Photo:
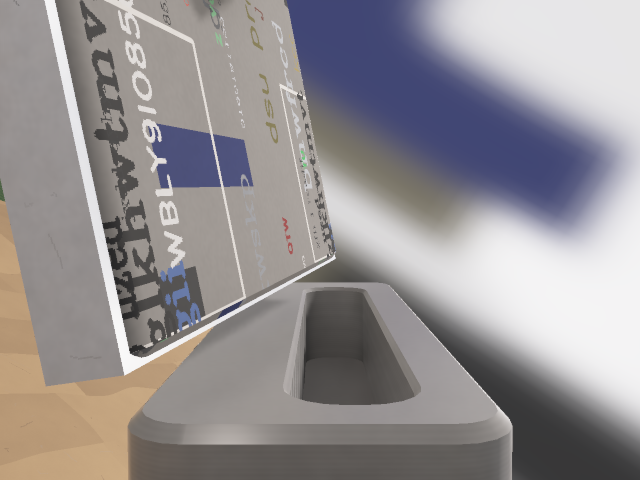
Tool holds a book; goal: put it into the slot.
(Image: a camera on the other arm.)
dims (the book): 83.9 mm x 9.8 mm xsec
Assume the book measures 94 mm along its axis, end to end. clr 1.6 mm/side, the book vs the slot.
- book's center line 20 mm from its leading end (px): [225, 164]
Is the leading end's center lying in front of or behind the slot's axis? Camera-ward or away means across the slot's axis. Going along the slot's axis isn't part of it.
in front
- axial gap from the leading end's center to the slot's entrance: 5.6 mm
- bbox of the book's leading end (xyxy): [69, 260, 328, 380]
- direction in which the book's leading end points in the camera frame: [0.19, 0.98, 0.04]
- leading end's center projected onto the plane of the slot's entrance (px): [252, 332]
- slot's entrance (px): [340, 320]
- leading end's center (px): [252, 295]
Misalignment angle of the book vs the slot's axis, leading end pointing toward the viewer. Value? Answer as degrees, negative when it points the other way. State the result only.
0.8
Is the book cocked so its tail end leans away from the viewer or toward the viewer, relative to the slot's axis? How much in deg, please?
0.8° away
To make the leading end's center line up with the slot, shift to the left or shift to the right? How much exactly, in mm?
13.8 mm right
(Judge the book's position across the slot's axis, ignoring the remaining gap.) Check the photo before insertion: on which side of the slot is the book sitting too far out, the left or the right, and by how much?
The left, 13.8 mm
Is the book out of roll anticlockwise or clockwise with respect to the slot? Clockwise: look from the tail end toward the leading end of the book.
clockwise
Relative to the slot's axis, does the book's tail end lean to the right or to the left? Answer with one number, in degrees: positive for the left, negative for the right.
11.1
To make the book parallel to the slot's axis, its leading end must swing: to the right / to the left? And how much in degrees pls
11.1° left
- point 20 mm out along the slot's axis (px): [340, 200]
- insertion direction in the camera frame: [0.00, 1.00, 0.05]
